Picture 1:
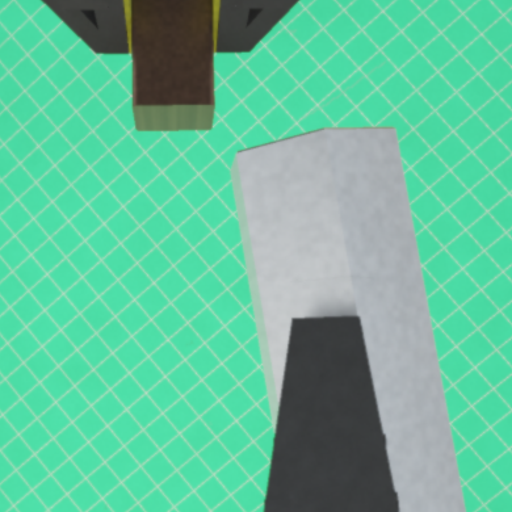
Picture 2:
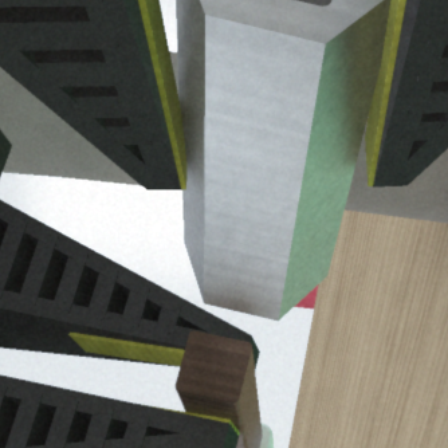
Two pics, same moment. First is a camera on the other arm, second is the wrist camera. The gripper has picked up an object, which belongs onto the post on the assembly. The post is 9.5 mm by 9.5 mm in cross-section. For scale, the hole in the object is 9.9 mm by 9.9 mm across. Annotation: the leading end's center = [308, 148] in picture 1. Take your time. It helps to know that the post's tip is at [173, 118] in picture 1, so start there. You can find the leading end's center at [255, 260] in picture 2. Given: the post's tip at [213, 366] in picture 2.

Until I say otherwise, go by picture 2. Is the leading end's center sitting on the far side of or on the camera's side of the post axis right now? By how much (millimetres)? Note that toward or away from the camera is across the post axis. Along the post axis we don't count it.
far side, 14.3 mm

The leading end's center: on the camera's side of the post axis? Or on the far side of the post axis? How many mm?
far side, 14.3 mm
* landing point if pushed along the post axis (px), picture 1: [307, 123]

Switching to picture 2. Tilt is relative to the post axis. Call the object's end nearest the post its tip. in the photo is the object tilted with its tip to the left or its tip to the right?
left

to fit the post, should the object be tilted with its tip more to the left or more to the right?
right
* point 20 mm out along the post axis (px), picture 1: [176, 285]
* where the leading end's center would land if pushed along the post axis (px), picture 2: [256, 269]
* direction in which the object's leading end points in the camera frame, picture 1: [-0.16, -0.98, 0.07]
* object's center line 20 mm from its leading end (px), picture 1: [336, 310]
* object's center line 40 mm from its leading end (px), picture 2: [279, 36]
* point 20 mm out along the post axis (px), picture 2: [199, 310]
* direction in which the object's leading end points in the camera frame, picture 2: [-0.11, 0.40, 0.91]

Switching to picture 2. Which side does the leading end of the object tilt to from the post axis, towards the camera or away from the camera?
towards
